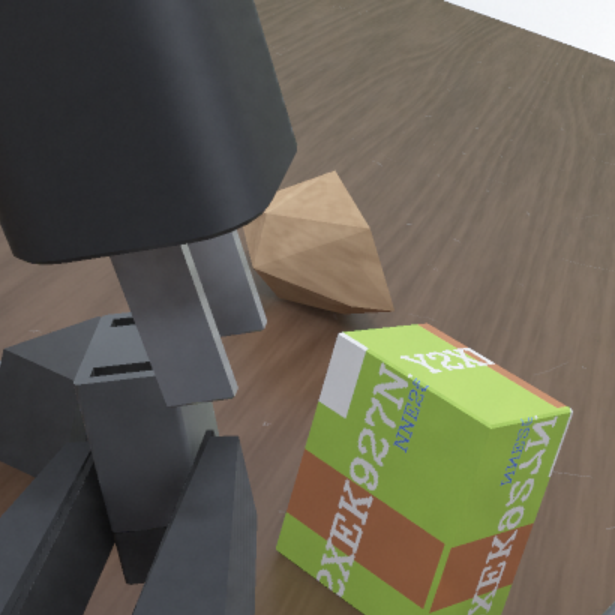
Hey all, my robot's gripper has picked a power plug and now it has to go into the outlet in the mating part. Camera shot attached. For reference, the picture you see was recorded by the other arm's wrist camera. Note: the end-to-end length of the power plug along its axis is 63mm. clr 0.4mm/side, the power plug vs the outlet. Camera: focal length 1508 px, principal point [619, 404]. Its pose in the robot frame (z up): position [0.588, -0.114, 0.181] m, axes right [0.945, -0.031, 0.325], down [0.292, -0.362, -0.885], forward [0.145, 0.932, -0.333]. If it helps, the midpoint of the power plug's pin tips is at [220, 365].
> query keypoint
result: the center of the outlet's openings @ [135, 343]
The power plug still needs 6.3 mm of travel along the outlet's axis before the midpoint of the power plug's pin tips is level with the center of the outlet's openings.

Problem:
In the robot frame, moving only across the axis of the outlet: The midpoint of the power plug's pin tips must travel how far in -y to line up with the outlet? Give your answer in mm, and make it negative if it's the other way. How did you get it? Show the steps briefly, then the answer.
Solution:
Move right ≈ -7.6 mm, along [0.87, 0.30, 0.40]
Move away from the camera ≈ 24.3 mm, along [-0.32, 0.95, -0.02]
y: -7.6 × 0.3 + 24.3 × 0.95 = 20.8 mm
So: -20.8

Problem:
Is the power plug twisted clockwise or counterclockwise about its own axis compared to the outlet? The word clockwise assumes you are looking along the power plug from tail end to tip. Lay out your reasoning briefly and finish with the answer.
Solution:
Across its tip, its midline runs from [188, 370] to [252, 360]
Matched to the outlet, that would run from [187, 372] to [253, 358]
So it's rolled about 8° clockwise
So: Clockwise

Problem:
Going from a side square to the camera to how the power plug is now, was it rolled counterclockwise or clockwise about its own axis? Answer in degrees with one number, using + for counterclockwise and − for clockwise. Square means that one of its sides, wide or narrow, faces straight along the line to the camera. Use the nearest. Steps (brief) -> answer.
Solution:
Across its tip, its midline runs from [188, 370] to [252, 360]
Square to the camera, that would run from [187, 376] to [253, 355]
So it's rolled about 22° clockwise
So: -22

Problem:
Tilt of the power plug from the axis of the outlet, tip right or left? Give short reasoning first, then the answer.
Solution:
Tip at [220, 365]
30 mm back along its center line: [110, 59]
If it were straight, that would be at [153, 48]
The difference has a component of 44.4 px left
At about 12.32 px/mm, that's 44.4 / 12.32 = 3.6 mm
Its tail end leans asin(3.6 / 30) = 7° that way, so its tip points right
So: Right

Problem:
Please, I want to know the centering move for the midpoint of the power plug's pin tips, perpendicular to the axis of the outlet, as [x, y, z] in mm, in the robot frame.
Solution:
[-14.3, 20.8, -3.6]

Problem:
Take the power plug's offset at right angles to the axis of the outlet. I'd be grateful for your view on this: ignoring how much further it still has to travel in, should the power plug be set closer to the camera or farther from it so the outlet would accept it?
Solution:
farther

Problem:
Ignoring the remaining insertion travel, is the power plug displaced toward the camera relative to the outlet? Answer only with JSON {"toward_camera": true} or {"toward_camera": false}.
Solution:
{"toward_camera": true}

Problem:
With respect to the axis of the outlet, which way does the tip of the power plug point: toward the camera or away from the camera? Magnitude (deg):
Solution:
Away, 1 deg

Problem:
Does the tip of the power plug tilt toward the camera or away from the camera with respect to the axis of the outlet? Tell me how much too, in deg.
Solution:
Away, 1 deg

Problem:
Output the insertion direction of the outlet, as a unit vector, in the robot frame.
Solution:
[0.39, 0.11, -0.92]

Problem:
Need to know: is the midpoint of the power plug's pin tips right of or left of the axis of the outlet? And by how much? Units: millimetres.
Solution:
Right, 7.6 mm
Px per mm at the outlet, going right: 9.7
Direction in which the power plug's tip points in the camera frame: [0.17, 0.84, 0.51]
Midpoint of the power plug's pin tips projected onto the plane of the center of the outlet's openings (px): [232, 424]
